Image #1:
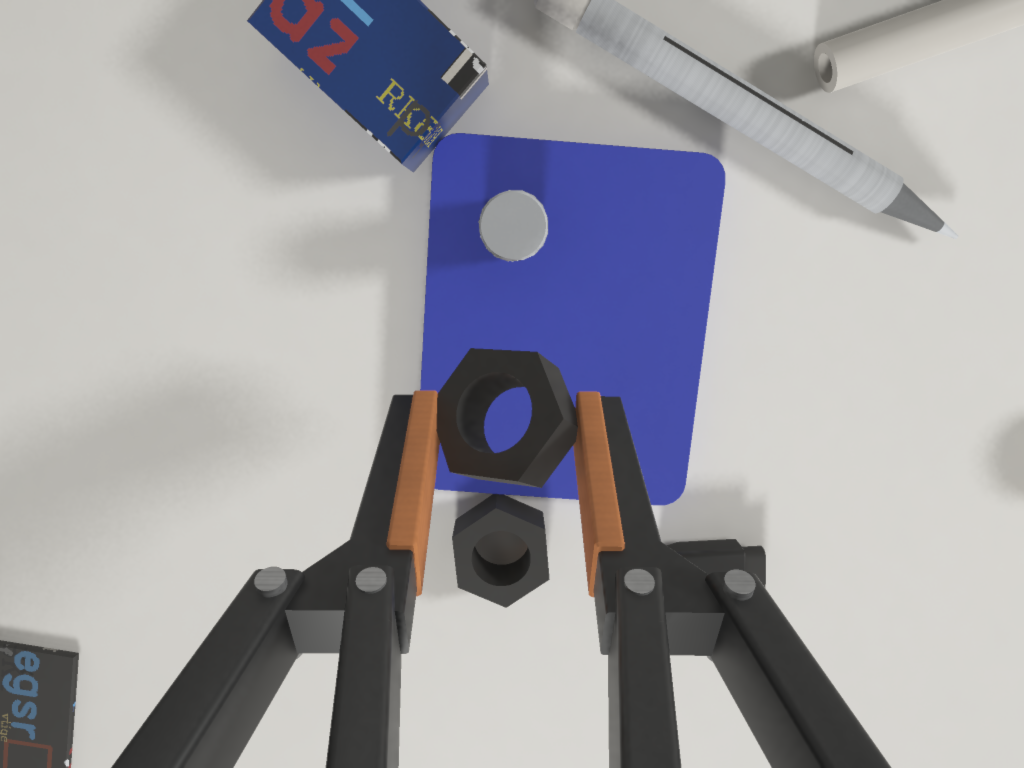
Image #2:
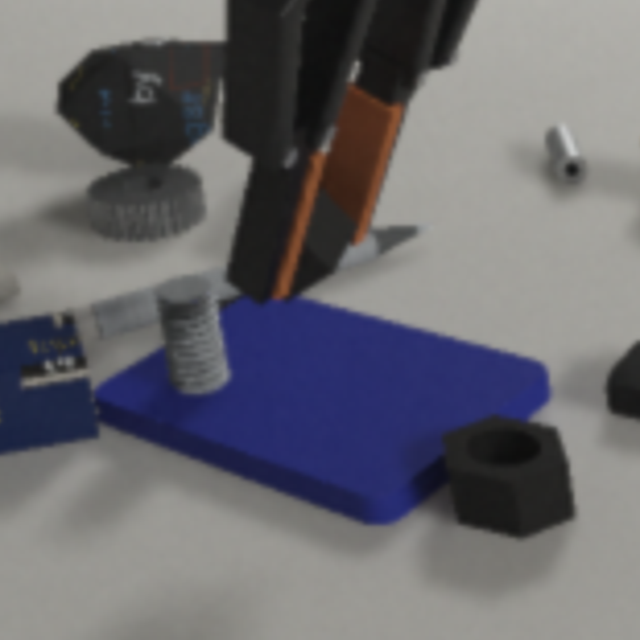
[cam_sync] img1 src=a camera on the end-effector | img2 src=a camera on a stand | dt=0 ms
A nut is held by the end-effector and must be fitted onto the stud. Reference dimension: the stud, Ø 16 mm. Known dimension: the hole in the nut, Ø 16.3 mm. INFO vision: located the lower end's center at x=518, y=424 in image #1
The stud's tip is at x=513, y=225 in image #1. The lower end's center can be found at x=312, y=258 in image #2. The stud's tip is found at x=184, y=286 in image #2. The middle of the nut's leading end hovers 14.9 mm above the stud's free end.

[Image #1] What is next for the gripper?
Swing the nut's top 23° to the right and 23° toward the bottom of the picture, pivoting on its lower end. Shift the nut 1.1 mm to the left and 41.8 mm toward the top of the picture. Then slide it straight on.

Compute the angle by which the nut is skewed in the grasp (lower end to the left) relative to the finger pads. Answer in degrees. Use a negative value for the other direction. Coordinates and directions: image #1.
-23
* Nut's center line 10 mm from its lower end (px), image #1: x=500, y=415
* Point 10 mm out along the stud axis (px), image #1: x=513, y=225
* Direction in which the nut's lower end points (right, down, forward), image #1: [0.38, 0.22, 0.90]
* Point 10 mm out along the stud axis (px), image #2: x=178, y=250
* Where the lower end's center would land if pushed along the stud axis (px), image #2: x=321, y=315
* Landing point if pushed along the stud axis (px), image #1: x=517, y=408
